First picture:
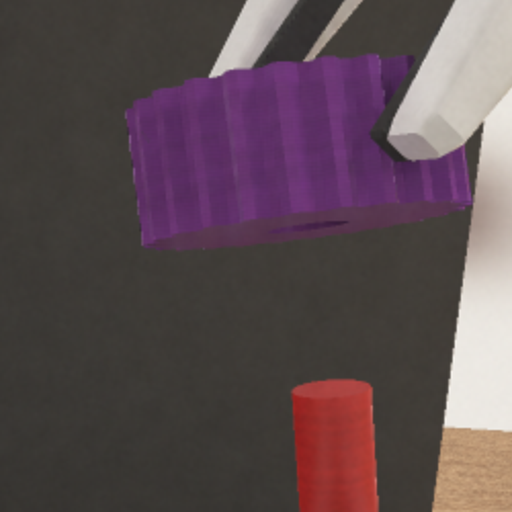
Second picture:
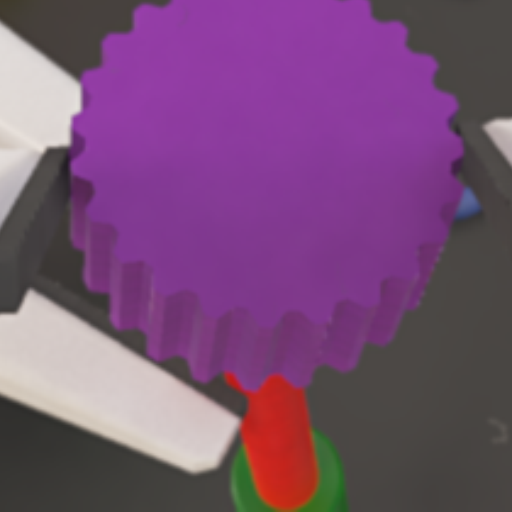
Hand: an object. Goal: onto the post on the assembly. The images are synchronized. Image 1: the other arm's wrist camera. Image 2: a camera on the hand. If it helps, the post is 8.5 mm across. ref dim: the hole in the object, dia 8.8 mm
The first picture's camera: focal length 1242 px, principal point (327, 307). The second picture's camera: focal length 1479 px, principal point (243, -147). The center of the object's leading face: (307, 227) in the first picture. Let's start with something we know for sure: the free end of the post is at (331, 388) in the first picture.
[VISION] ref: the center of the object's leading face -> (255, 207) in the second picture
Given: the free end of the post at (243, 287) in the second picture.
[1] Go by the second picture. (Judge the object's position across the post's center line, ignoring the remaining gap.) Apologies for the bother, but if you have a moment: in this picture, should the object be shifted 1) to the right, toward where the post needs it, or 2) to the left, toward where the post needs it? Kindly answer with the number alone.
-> 2

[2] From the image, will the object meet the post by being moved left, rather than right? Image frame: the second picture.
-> Yes

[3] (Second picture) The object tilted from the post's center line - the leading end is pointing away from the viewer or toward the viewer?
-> away

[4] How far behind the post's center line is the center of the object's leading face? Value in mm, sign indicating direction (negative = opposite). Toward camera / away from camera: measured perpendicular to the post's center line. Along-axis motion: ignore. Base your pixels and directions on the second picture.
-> -0.6
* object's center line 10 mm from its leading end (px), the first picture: (295, 133)
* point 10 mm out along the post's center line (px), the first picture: (325, 295)
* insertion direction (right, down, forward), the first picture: [0.06, 0.99, 0.16]
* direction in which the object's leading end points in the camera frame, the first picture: [0.13, 0.99, -0.02]
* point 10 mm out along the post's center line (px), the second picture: (232, 243)
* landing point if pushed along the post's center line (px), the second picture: (270, 286)
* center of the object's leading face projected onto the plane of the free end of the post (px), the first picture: (317, 384)

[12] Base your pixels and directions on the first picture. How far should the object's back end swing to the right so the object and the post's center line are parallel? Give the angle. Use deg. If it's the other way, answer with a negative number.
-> 3.8

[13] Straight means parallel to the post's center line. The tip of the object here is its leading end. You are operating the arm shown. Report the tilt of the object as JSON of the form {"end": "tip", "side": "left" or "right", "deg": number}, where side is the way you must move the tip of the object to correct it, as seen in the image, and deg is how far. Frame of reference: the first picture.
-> {"end": "tip", "side": "left", "deg": 3.8}

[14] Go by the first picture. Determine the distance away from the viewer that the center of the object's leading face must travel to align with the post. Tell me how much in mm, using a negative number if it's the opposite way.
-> -2.5

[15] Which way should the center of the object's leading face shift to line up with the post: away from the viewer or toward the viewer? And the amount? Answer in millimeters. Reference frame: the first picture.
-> toward, 2.5 mm
